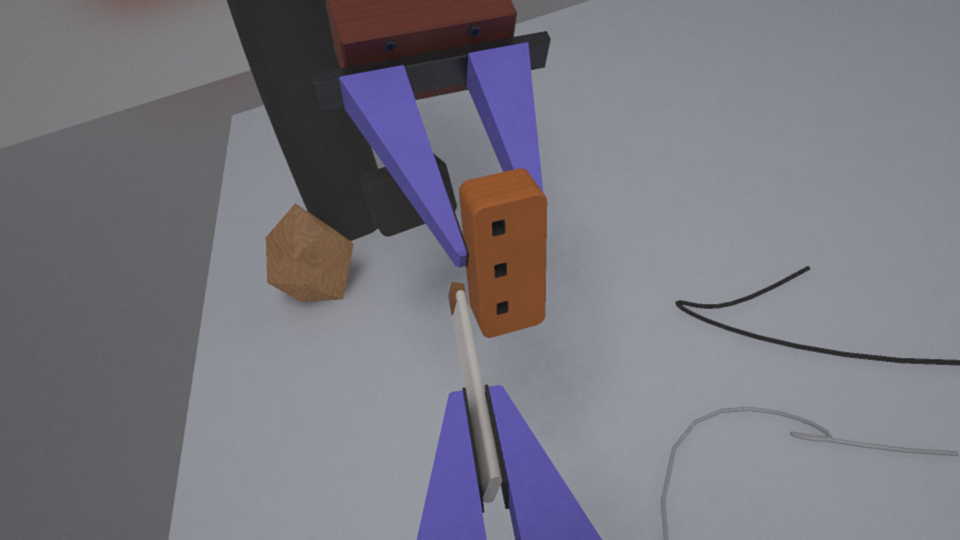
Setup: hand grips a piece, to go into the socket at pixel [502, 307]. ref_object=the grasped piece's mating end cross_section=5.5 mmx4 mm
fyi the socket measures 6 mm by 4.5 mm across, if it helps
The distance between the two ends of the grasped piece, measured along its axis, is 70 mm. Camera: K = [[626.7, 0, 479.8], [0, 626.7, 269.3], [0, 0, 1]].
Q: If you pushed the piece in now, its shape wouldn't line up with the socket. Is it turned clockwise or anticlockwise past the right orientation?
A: It's turned clockwise past it.

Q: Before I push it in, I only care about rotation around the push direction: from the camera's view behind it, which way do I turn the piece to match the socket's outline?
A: Counterclockwise

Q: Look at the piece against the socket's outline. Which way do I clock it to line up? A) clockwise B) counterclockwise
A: B

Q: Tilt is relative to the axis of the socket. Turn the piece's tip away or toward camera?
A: toward

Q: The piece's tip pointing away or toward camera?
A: away

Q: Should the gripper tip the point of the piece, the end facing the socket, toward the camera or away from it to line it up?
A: Toward the camera

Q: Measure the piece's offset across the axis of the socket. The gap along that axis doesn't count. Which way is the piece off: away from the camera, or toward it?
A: toward

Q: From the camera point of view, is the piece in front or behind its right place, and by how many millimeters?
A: In front, 31 mm

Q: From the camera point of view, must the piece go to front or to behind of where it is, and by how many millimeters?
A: To behind, 31 mm

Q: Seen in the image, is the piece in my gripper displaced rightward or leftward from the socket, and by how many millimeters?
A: Leftward, 11 mm

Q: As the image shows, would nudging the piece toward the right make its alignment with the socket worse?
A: No

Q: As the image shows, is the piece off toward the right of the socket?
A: No

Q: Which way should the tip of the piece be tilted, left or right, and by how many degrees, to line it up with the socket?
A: Left, 8 degrees

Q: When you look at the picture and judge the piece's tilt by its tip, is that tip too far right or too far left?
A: The tip is too far right.

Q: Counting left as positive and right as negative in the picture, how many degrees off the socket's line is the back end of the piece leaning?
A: 8°

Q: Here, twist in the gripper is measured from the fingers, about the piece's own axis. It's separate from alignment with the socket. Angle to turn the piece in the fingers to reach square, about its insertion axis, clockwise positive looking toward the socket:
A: -17°
